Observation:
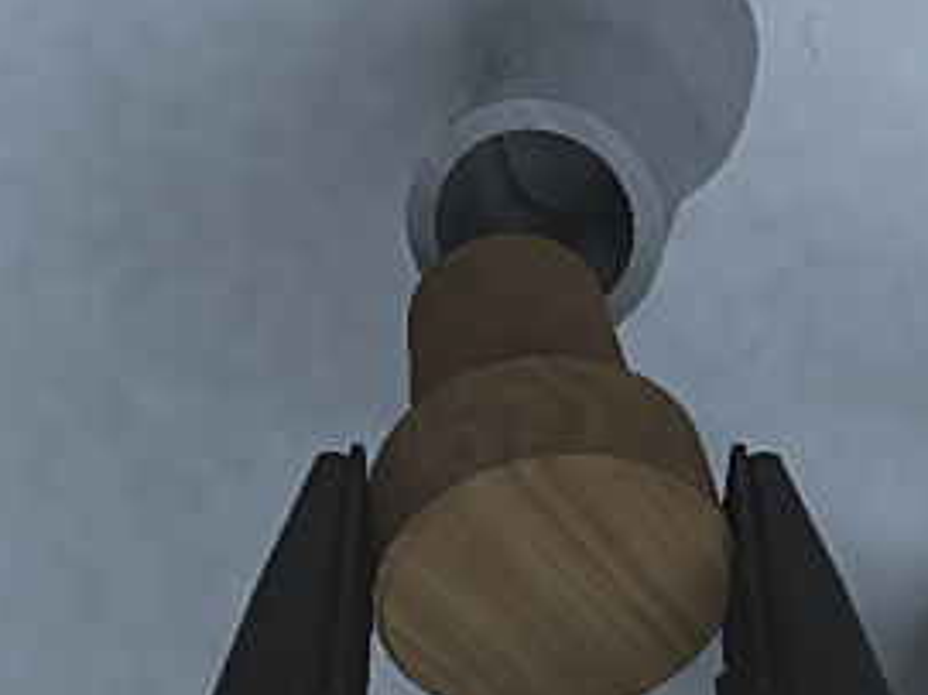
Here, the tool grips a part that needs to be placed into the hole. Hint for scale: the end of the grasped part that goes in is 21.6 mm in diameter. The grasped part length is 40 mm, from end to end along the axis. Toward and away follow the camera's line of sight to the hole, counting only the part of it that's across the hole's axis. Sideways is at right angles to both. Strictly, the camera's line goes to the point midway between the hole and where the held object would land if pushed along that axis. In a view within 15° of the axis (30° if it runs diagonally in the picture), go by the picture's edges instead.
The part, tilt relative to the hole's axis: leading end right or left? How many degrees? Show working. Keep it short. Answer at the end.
Leading end at (506, 317)
30 mm back along its center line: (543, 519)
If it were straight, that would be at (438, 442)
The difference has a component of 130.8 px right
At about 11.67 px/mm, that's 130.8 / 11.67 = 11.2 mm
Its back end leans asin(11.2 / 30) = 22° that way, so its leading end points left
=> Left, 22 degrees

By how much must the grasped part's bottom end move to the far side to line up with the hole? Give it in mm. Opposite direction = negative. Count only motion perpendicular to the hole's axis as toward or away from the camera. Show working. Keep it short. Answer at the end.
Leading end at (506, 317), hole at (533, 227)
Gap along the axis ≈ 12.8 mm
Pushed straight in, it lands at (528, 275)
Its miss has a component of 44.5 px to the far side
Scale that way ≈ 8.58 px/mm
Offset = 44.5 / 8.58 = 5.2 mm
=> -5.2

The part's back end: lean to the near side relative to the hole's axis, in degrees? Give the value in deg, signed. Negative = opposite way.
-6

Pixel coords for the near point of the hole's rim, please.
(580, 142)

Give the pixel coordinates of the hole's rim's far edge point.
(488, 308)

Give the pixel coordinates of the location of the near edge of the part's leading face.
(553, 241)

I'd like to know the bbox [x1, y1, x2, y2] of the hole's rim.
[434, 128, 634, 322]

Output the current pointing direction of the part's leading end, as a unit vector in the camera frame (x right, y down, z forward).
[-0.11, -0.55, 0.83]

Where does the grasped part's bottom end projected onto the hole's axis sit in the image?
(511, 265)

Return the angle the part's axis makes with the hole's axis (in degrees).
23 degrees
